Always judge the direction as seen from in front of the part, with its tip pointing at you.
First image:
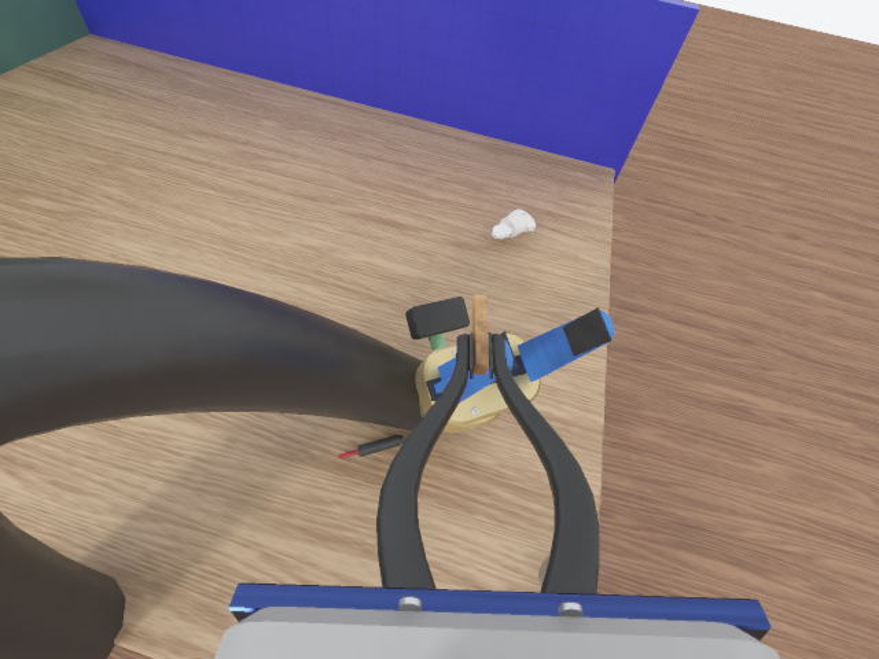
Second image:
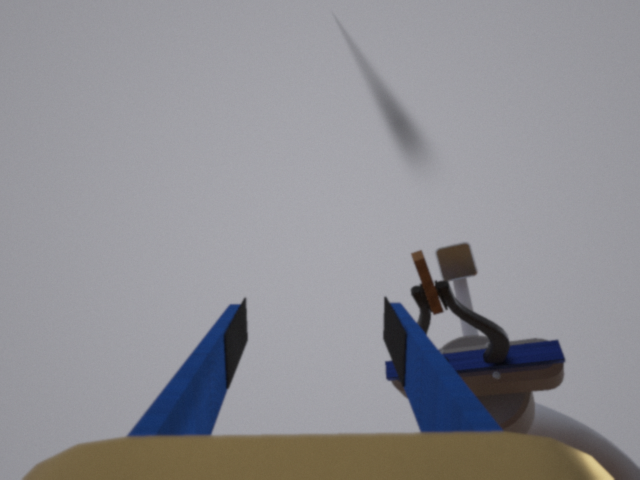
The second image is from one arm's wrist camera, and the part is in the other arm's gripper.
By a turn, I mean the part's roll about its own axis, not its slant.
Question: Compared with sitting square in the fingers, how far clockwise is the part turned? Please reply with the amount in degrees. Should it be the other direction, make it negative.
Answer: -10
